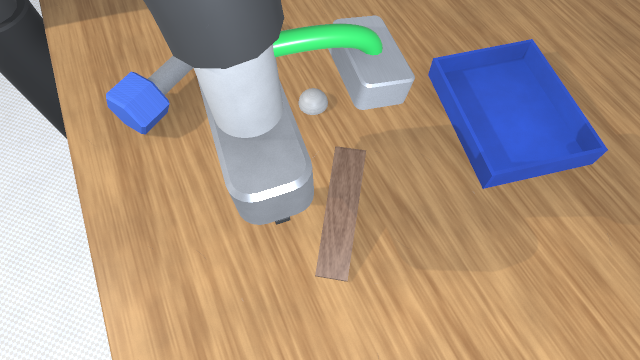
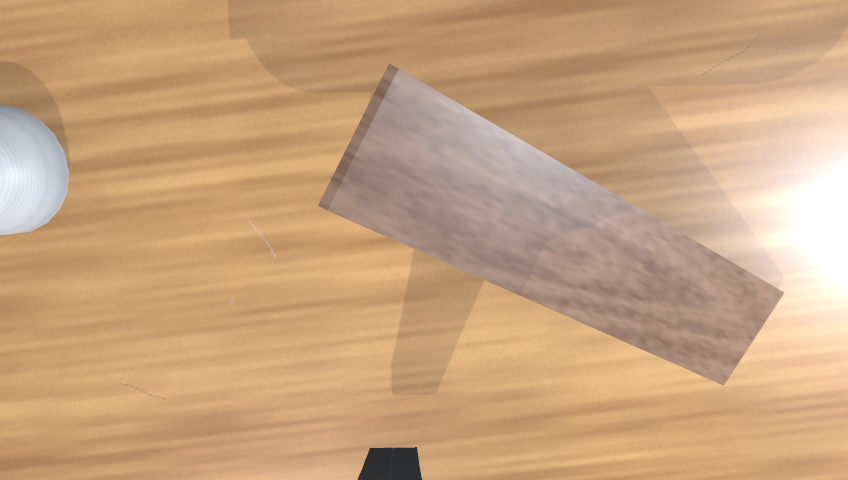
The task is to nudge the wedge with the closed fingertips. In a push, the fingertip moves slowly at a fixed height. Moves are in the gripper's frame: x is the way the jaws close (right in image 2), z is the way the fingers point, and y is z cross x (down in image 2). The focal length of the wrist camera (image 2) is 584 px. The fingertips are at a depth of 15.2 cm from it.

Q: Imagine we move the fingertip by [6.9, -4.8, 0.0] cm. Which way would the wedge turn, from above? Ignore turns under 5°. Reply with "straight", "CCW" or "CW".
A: CCW

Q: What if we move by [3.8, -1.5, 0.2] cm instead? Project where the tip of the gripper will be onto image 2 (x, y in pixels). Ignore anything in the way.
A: [540, 400]

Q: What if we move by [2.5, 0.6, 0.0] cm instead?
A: [488, 478]
